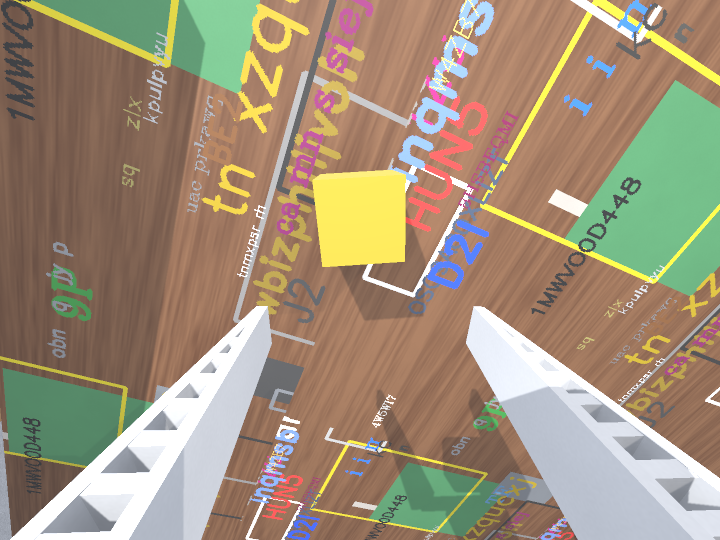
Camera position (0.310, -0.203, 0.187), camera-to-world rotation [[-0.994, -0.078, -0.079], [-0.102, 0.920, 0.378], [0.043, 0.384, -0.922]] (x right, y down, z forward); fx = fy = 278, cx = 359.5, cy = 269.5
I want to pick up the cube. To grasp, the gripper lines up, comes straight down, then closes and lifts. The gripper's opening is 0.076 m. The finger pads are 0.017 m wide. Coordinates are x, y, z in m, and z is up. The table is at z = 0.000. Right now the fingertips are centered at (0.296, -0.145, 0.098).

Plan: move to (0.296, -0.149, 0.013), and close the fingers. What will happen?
It's held firmly, and lifts cleanly.

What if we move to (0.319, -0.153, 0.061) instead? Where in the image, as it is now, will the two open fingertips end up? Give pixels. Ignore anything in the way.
(240, 264) and (397, 265)

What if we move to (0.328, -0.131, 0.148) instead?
(61, 499) and (408, 489)

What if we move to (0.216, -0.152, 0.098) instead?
(481, 322) and (667, 322)

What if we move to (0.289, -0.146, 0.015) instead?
(312, 250) and (428, 252)
